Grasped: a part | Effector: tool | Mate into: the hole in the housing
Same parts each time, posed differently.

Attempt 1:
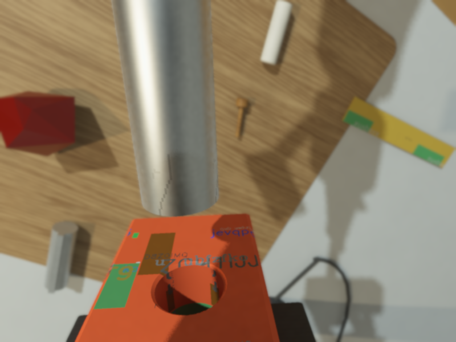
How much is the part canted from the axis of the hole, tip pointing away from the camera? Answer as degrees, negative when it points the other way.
+0.2
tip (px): [180, 197]

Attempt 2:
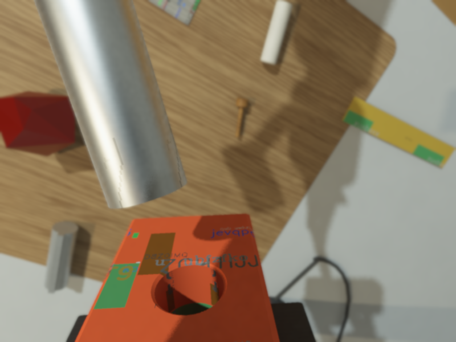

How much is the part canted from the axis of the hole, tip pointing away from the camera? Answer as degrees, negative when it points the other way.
-13.5
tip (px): [148, 193]

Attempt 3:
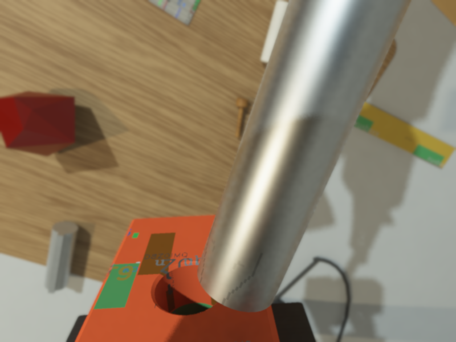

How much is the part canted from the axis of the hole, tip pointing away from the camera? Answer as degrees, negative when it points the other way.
-0.9
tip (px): [236, 279]

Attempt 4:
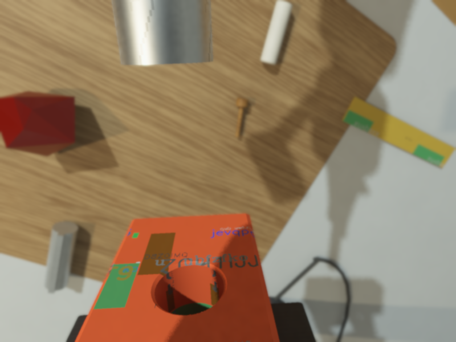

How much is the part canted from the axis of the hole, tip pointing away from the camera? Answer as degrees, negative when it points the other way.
0.0
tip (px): [168, 62]

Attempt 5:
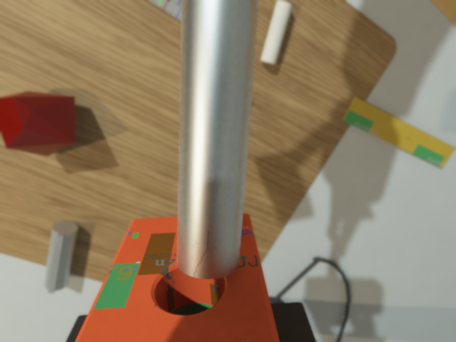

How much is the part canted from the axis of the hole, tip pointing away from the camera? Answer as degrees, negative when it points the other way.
-7.2
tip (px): [208, 261]

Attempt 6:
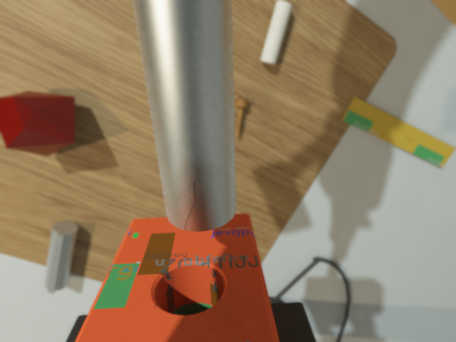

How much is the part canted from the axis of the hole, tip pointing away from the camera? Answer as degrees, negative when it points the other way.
+7.0
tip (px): [201, 209]

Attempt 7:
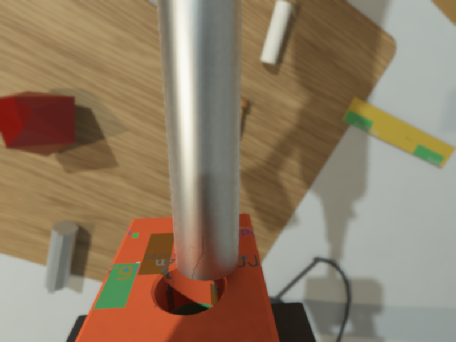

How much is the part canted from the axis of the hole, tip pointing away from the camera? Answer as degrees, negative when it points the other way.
-1.8
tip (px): [207, 260]

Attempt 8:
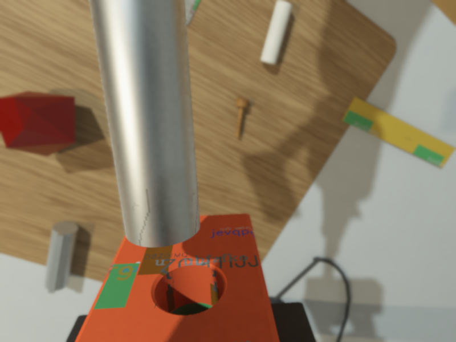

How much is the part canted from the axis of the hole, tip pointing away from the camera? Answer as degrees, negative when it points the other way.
-3.9
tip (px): [163, 227]
